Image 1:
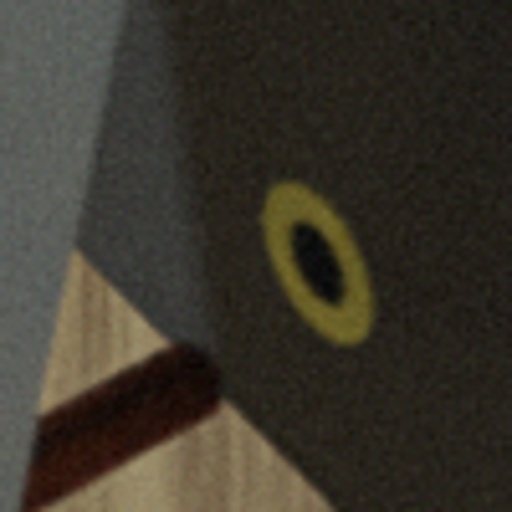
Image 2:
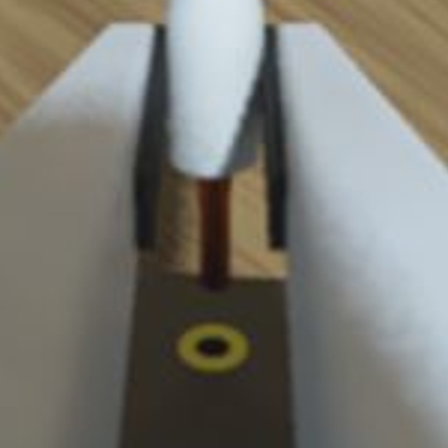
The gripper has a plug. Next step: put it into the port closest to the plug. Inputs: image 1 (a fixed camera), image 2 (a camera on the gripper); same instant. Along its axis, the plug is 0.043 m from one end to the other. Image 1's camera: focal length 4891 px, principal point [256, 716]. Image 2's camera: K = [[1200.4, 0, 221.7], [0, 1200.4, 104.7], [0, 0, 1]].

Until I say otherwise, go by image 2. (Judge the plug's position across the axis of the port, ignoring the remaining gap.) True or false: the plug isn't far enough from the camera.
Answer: False
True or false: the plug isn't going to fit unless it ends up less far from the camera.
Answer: True
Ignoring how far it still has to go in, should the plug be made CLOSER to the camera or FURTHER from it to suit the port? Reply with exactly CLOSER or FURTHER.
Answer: CLOSER
